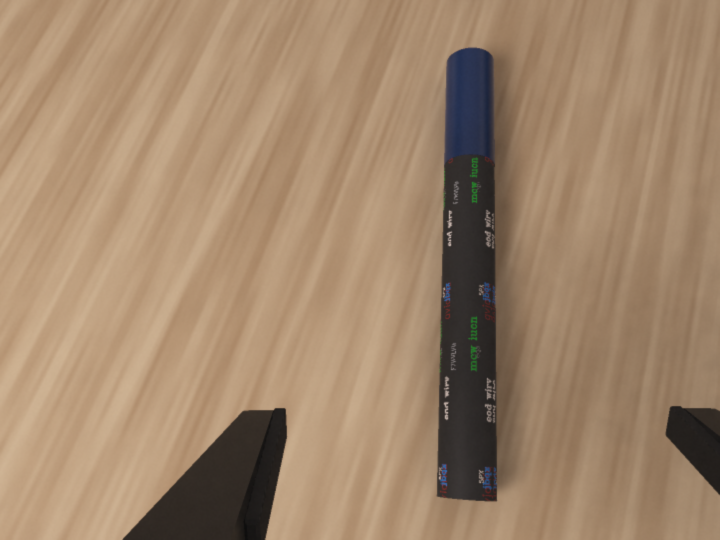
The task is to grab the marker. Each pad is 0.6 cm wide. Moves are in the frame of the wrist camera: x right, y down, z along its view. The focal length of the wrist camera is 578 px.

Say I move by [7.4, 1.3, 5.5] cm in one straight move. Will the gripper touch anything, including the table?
No
